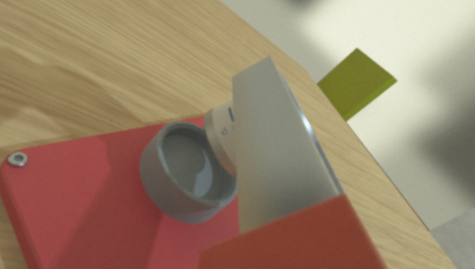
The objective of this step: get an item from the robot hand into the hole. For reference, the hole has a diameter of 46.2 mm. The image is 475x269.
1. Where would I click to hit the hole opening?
[201, 158]
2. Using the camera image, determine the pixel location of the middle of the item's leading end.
[221, 144]
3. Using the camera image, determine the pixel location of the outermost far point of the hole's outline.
[217, 143]
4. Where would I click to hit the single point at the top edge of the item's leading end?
[206, 115]
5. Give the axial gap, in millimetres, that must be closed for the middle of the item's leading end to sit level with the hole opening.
10 mm
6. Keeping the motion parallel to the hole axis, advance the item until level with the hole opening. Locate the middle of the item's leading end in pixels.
[210, 155]
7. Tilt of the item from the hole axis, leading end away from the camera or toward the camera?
Toward
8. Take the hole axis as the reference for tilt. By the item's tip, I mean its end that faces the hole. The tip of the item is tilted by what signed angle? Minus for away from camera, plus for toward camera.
+10°
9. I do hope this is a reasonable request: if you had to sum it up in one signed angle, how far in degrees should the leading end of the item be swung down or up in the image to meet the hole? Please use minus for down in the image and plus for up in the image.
-16°
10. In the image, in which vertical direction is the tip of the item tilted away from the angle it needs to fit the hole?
Up
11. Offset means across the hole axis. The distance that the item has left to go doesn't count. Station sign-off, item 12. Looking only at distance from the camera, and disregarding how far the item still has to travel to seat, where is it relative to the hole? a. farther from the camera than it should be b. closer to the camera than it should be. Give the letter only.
a
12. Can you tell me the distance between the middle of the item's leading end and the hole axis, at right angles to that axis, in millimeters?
9 mm
